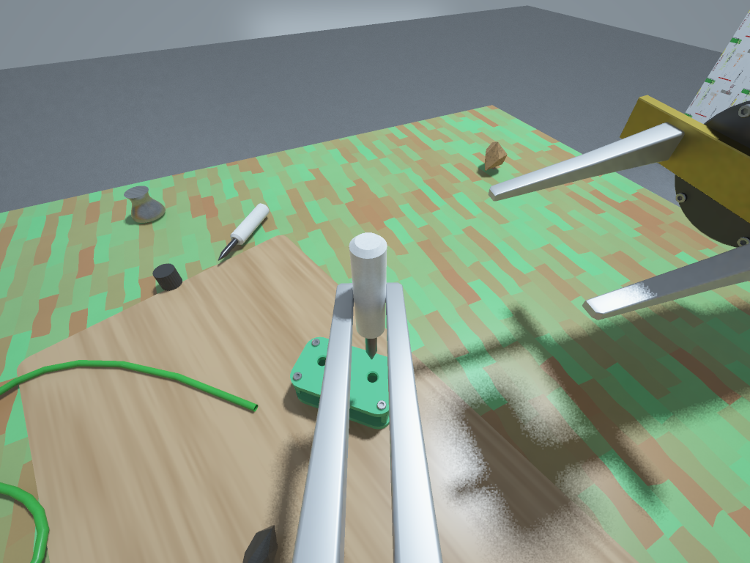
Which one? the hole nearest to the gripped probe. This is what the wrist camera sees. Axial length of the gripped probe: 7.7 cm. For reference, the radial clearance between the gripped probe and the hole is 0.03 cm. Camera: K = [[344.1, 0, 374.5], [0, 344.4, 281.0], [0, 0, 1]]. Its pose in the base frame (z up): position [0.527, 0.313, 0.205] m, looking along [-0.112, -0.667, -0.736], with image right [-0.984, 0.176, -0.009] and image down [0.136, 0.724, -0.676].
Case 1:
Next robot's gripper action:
Shift the gripped probe 0.57 cm away from the camera. Then guide it straight in.
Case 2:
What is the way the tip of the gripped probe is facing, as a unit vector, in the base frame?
[0.00, 0.00, -1.00]
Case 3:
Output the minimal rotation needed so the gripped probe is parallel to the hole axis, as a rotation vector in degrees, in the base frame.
[0, 0, 0]
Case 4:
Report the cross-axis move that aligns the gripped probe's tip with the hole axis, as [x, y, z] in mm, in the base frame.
[-0.8, -5.7, 0.0]
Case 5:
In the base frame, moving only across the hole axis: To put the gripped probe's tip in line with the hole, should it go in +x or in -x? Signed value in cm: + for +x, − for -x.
-0.08
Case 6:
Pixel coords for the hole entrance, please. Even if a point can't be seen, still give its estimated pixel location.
(372, 377)
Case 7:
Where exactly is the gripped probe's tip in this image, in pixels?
(371, 359)
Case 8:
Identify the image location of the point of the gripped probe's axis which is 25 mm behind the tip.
(370, 330)
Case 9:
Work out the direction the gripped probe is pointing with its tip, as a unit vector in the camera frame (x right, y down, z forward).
[0.01, 0.68, 0.74]
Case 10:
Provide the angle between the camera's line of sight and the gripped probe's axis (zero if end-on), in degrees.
30°
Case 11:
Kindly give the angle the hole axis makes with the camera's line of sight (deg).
27°
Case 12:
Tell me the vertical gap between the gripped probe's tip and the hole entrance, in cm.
3.03 cm
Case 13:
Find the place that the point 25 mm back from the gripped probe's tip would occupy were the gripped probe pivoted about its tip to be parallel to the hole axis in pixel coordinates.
(370, 330)
